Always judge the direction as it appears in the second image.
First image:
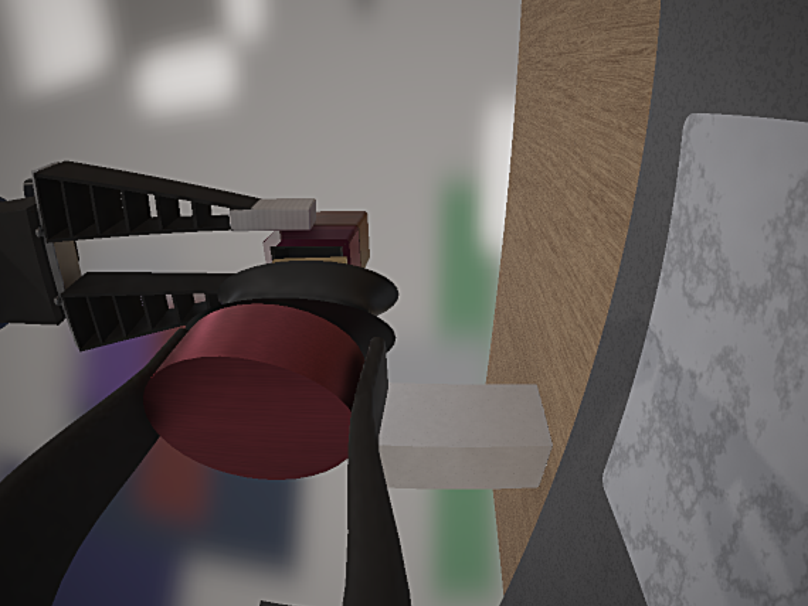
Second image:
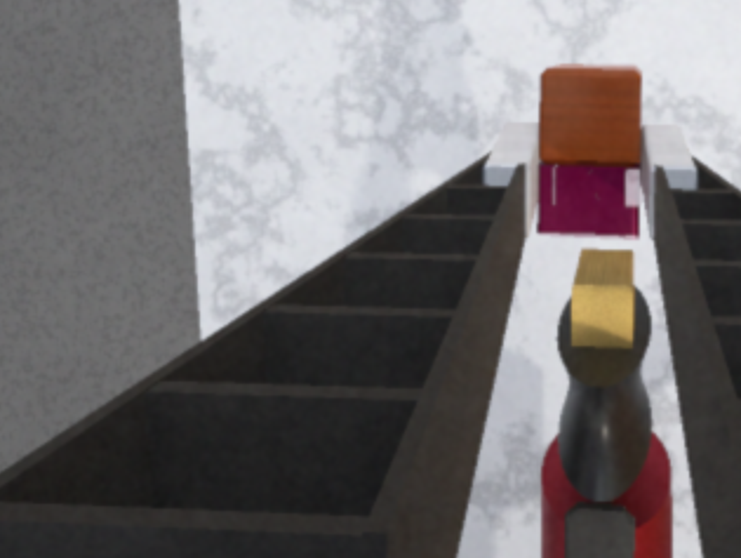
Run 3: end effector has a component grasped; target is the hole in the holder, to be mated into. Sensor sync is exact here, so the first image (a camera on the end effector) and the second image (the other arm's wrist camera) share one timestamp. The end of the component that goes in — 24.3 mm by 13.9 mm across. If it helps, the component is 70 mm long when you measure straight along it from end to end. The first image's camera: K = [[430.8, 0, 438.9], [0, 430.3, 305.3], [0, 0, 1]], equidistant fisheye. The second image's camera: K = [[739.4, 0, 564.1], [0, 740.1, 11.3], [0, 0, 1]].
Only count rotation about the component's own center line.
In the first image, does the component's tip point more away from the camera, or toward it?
Away
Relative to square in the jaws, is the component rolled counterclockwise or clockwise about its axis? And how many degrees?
0.0°
